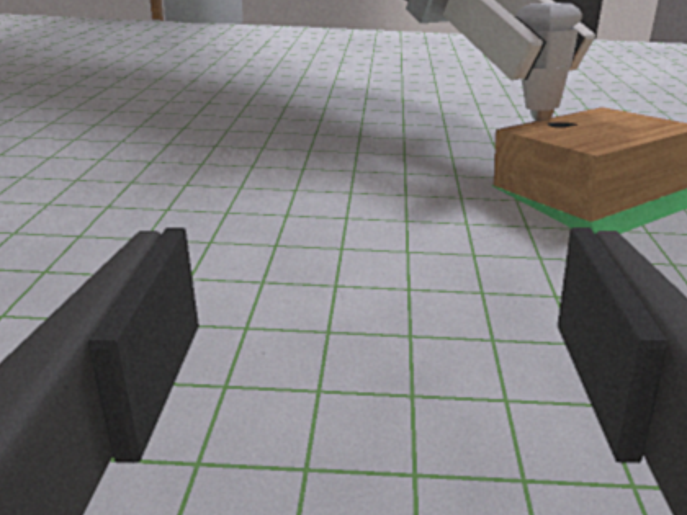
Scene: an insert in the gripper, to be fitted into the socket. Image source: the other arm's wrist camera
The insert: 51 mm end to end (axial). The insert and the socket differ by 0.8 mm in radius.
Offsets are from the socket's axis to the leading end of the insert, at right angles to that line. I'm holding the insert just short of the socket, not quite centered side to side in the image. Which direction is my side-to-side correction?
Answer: Rightward.
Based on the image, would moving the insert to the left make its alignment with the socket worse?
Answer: Yes
